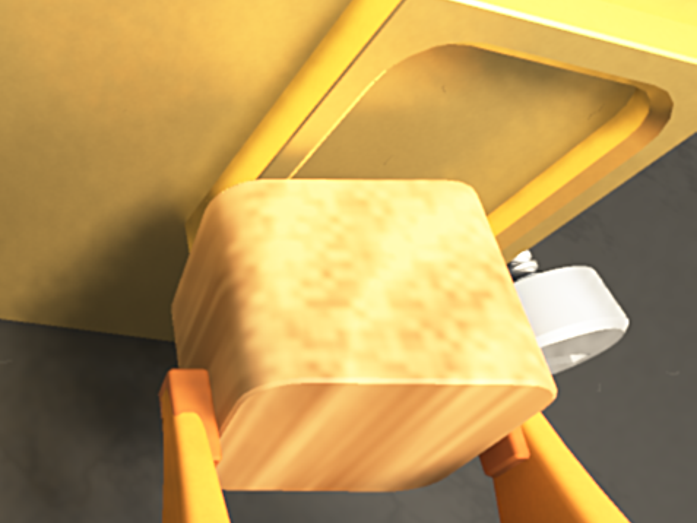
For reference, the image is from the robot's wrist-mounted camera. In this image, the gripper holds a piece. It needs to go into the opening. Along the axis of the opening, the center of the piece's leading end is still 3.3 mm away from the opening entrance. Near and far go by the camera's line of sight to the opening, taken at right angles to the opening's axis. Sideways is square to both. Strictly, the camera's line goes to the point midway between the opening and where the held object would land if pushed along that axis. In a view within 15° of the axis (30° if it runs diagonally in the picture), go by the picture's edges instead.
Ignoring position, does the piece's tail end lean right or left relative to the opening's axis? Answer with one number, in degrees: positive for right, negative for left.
-0.8
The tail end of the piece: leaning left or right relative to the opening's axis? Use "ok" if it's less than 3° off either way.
ok
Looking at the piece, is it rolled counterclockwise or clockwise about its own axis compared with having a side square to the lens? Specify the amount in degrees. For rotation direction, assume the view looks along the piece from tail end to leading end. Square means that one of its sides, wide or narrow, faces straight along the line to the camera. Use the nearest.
clockwise, 26.0°
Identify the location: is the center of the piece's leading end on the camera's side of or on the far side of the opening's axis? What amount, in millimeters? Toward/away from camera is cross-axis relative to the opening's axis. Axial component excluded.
far side, 5 mm
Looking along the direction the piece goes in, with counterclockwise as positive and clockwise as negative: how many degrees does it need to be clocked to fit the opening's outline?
-15.0°
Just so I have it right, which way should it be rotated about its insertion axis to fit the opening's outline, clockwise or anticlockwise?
Clockwise
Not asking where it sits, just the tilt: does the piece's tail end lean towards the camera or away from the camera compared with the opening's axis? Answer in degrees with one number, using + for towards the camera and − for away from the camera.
0.9
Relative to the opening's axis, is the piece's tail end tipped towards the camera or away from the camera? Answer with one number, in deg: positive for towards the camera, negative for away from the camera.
0.9
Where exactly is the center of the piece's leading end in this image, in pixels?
[307, 260]
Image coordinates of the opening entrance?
[439, 183]
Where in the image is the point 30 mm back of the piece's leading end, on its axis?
[344, 409]
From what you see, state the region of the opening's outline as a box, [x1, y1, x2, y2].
[241, 41, 686, 279]
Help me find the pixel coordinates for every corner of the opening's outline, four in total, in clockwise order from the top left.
[421, 41], [686, 106], [451, 279], [241, 244]
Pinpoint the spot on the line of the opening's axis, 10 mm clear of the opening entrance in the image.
[458, 231]
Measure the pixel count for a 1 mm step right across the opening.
7.0
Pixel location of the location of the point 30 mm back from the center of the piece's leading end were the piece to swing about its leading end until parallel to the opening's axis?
[347, 410]
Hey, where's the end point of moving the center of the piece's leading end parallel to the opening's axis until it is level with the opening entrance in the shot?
[303, 245]
